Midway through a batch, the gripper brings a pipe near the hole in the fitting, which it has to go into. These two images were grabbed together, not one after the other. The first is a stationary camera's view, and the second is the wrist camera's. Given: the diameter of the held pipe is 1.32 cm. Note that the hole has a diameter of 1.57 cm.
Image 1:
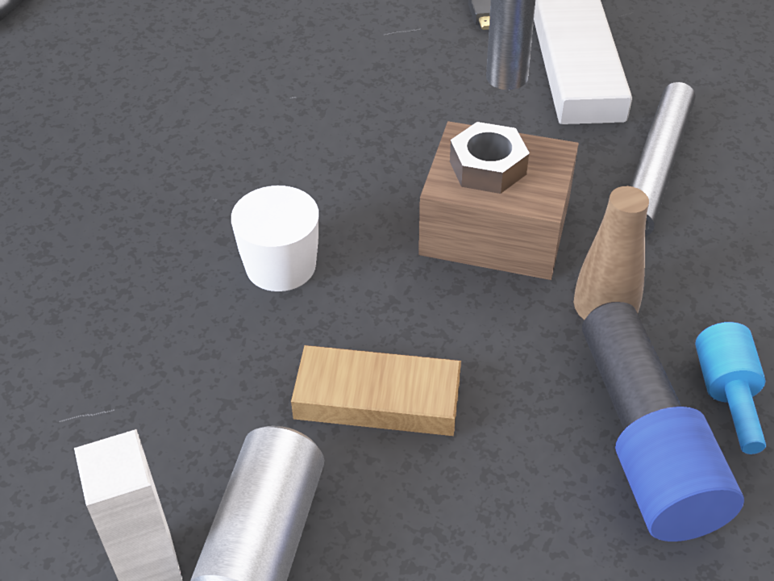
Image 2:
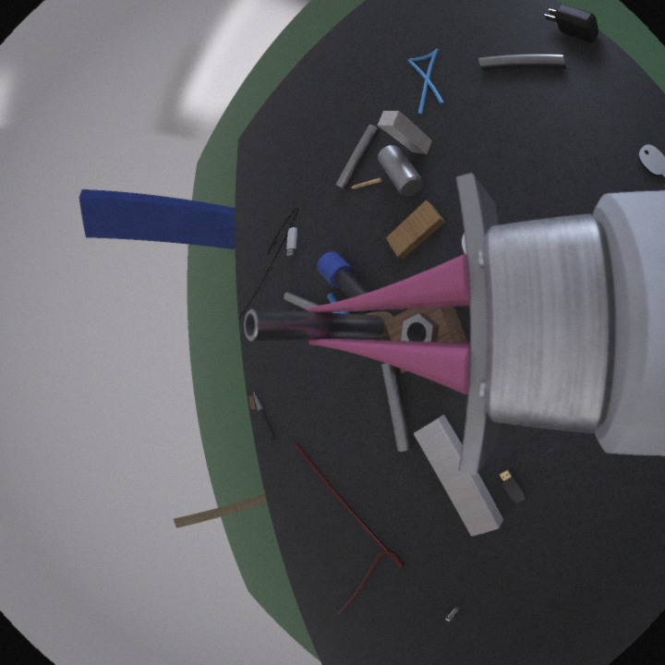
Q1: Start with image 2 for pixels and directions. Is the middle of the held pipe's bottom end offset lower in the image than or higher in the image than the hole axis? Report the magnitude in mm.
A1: 6 mm higher

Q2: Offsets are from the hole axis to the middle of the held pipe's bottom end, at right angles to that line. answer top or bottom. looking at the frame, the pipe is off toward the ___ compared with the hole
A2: top

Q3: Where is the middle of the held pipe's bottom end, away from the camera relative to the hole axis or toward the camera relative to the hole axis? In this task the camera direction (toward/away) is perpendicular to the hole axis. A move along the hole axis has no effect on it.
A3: Away

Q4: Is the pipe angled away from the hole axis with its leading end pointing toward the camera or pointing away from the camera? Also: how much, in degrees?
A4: 0.3° away

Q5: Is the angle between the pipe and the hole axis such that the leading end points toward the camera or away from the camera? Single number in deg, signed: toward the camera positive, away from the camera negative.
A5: -0.3

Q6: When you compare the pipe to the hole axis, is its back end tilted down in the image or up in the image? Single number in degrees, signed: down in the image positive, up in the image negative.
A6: -0.9
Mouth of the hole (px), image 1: [489, 146]
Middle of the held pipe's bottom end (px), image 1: [507, 76]
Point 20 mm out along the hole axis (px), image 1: [493, 100]
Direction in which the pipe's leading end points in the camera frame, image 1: [0.02, 0.66, 0.75]
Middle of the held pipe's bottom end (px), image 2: [375, 326]
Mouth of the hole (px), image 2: [416, 333]
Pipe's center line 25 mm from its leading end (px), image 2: [346, 325]
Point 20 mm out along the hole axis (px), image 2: [400, 334]
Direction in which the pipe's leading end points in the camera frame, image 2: [0.74, 0.00, 0.67]
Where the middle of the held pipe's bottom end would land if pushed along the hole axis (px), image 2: [407, 325]
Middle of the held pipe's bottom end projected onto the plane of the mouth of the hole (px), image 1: [498, 163]

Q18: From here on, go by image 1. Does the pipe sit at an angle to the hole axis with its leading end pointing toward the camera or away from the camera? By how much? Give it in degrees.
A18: 0.6° away
